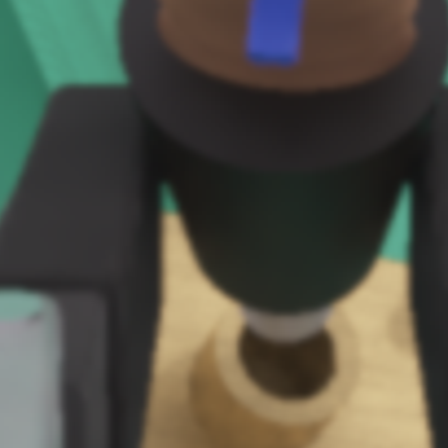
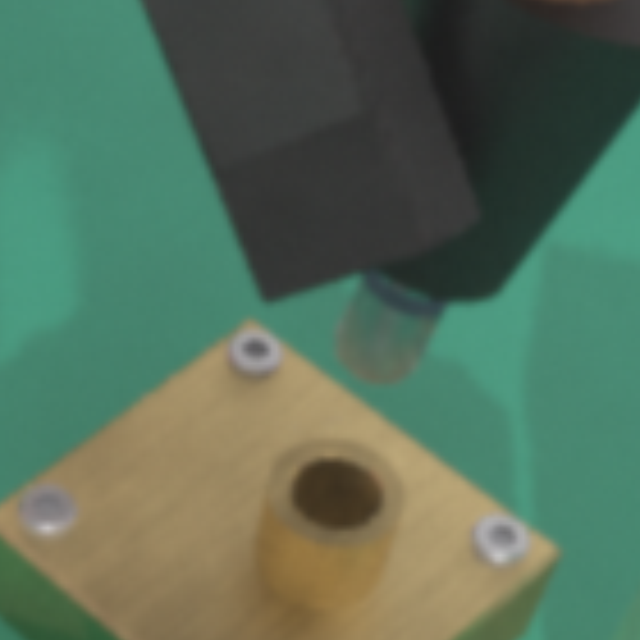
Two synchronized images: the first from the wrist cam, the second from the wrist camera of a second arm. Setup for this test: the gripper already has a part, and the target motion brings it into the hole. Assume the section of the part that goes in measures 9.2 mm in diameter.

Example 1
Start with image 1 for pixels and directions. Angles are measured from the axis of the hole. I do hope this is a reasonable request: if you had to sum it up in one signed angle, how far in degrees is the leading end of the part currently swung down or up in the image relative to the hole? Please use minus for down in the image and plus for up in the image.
-4°
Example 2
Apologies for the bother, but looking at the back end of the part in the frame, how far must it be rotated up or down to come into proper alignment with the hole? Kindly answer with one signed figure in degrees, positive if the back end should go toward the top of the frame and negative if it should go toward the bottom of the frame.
-4°
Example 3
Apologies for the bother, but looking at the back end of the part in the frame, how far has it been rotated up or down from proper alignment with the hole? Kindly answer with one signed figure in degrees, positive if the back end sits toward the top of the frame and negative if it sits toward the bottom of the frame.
+4°
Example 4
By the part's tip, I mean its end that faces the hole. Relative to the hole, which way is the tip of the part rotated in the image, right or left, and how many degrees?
Right, 15 degrees
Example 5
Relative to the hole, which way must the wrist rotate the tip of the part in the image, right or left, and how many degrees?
Left, 15 degrees
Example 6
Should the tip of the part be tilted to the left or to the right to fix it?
The tip should be tilted to the left.
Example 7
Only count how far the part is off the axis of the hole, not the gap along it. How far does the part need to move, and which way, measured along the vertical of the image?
2.1 mm toward the top
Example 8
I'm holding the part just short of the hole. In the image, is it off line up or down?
down
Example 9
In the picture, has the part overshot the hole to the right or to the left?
It has overshot to the left.
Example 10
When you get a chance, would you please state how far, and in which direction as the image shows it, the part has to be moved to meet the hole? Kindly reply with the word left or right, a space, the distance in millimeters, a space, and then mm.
right 4.6 mm
